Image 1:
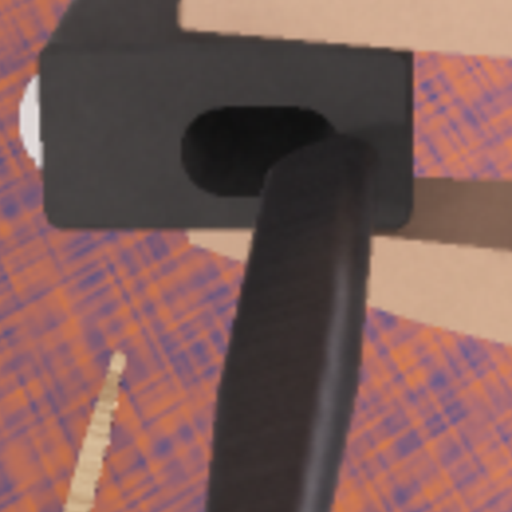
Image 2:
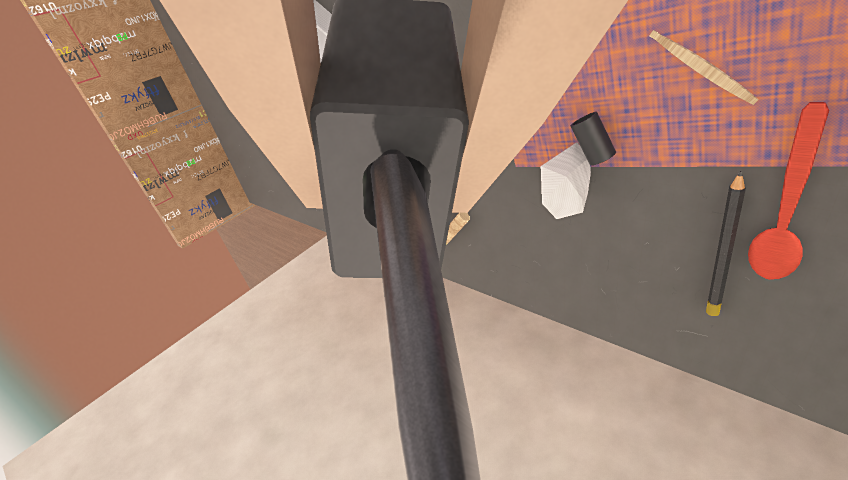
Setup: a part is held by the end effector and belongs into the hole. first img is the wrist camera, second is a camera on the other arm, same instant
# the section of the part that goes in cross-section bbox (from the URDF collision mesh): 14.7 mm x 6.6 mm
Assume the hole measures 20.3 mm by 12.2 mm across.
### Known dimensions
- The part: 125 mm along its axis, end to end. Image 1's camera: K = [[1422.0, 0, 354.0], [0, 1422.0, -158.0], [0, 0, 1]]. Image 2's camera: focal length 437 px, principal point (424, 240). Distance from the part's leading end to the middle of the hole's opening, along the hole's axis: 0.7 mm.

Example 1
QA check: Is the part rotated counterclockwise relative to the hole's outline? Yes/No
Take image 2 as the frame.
Yes

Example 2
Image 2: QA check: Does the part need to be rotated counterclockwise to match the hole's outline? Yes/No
No

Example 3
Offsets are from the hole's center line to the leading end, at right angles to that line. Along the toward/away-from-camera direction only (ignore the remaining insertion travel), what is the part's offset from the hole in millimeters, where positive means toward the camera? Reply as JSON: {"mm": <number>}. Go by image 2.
{"mm": 8}

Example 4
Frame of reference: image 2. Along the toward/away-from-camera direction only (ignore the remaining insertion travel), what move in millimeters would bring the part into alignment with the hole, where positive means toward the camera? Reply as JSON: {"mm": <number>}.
{"mm": -8}

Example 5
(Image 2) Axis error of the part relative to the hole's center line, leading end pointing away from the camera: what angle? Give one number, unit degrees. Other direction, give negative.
-4

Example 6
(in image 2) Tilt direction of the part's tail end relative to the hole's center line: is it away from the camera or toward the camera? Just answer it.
away

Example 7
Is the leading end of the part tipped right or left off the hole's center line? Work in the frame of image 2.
left
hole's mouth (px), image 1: (261, 152)
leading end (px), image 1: (325, 154)
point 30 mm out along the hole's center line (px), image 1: (243, 274)
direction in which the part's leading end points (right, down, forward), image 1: [0.07, -0.33, 0.94]
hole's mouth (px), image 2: (396, 197)
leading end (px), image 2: (397, 167)
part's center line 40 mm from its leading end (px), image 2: (434, 406)
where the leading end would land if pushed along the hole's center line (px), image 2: (397, 164)
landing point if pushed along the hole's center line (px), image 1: (325, 151)

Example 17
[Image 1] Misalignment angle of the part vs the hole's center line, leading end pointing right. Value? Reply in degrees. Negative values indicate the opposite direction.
3

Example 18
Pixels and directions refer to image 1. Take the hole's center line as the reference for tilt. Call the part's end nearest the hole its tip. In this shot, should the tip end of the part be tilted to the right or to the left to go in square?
It should be tilted to the left.
